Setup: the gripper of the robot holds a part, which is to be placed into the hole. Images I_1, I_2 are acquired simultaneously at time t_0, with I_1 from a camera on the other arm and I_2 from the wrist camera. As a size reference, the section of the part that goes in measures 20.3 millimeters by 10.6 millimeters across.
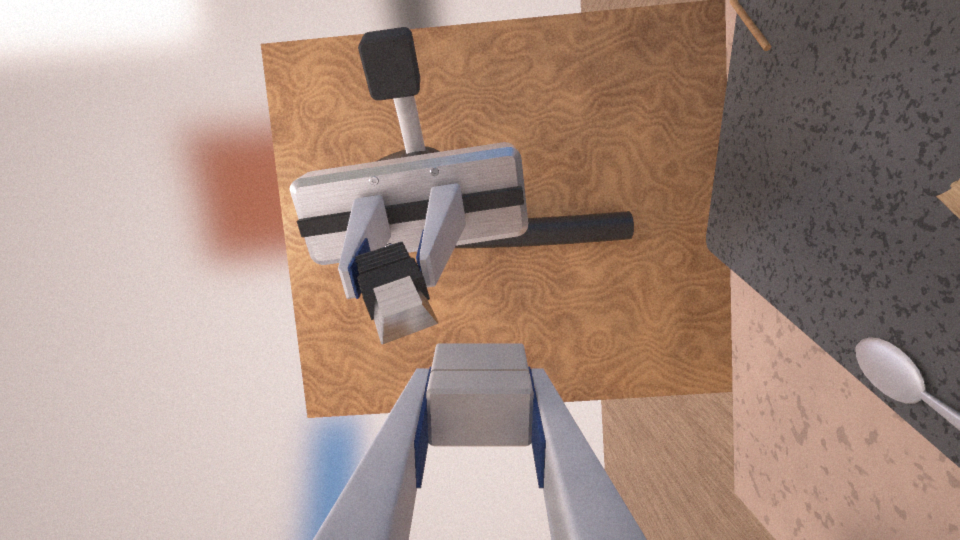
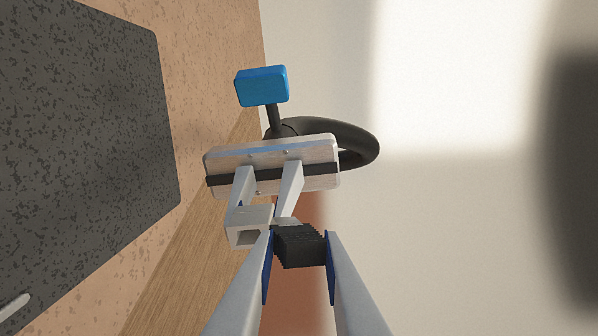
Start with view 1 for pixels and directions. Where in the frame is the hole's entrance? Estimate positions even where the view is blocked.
(479, 368)

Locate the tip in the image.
(407, 322)

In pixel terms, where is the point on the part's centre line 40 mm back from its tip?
(384, 264)

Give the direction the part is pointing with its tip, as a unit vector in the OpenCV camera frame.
[0.35, 0.49, -0.80]

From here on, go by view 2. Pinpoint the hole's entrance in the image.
(249, 237)

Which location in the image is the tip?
(283, 225)

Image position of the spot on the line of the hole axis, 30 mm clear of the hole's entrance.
(238, 271)

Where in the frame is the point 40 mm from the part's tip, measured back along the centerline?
(303, 251)

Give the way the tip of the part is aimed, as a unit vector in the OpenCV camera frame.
[-0.29, -0.10, 0.95]

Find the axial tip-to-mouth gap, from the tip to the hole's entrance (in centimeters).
0.85 cm

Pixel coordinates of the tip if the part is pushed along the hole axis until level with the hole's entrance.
(284, 217)

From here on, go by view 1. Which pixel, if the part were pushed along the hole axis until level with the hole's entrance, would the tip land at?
(402, 333)

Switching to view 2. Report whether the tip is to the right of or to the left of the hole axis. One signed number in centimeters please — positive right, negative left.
1.78

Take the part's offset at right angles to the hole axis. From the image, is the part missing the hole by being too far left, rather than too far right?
No

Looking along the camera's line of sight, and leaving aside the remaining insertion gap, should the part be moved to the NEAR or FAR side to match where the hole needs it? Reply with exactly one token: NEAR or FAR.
FAR

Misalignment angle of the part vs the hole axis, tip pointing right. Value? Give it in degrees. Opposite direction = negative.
-14

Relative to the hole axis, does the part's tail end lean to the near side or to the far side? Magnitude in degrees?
Near side, 21 degrees

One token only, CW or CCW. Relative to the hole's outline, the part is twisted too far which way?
CW
